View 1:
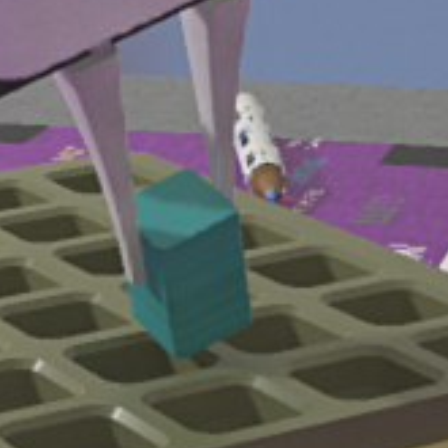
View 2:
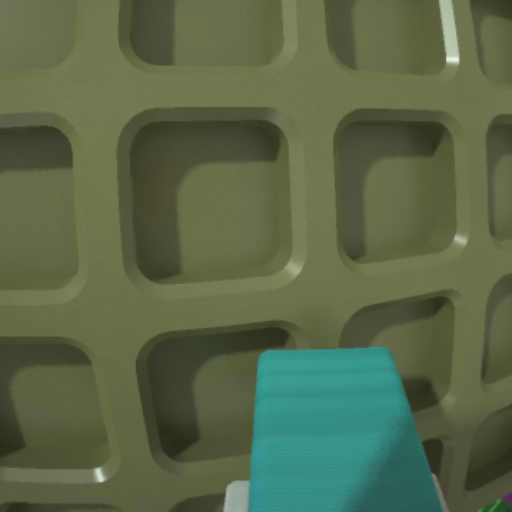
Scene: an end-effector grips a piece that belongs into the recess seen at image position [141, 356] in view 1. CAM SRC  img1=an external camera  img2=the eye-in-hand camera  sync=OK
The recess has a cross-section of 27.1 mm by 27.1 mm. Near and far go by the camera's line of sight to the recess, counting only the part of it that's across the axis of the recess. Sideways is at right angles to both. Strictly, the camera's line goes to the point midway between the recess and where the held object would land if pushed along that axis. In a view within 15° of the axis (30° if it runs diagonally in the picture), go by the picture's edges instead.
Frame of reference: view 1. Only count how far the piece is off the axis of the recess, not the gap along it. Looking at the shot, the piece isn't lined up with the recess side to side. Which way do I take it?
Left
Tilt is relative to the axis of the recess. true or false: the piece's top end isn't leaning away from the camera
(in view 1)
true
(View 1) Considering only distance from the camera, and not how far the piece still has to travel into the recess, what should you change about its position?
Move it closer to the camera
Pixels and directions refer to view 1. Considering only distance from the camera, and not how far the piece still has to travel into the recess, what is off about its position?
It is too far from the camera
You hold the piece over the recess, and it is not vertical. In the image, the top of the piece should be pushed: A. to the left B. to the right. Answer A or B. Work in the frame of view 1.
B
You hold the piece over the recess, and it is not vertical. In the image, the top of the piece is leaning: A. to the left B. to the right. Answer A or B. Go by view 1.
A
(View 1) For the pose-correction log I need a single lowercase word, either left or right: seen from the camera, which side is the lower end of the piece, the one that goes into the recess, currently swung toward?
right
